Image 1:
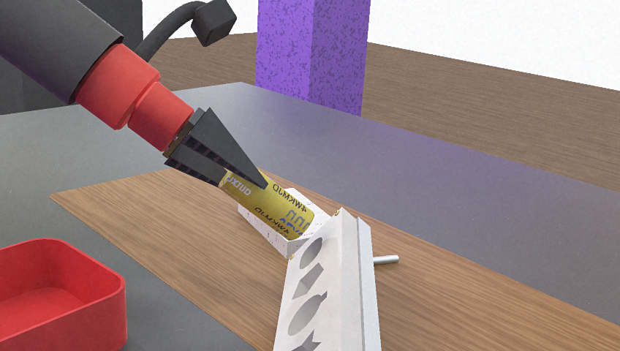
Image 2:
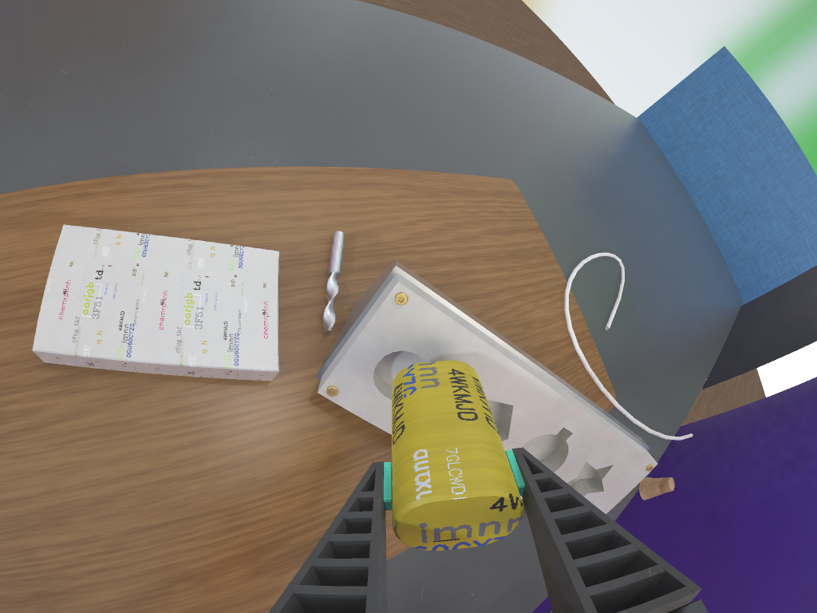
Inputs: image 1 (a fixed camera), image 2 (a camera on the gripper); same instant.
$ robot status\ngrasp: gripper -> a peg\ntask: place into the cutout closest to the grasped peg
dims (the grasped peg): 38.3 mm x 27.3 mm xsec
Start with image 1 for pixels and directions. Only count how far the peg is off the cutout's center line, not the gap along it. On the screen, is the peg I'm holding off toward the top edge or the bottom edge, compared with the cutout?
top
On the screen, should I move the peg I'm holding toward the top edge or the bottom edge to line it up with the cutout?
bottom
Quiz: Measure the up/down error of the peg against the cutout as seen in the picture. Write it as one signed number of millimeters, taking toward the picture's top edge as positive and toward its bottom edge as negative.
+11.4 mm
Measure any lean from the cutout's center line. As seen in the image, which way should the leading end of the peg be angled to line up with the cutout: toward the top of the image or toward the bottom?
bottom
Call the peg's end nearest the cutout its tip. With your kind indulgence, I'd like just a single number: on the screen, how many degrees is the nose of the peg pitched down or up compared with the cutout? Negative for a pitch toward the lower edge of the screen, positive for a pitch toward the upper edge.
+3°
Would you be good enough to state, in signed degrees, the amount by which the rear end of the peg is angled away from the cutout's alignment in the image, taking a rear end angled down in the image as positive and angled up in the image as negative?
+3°
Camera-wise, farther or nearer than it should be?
Nearer
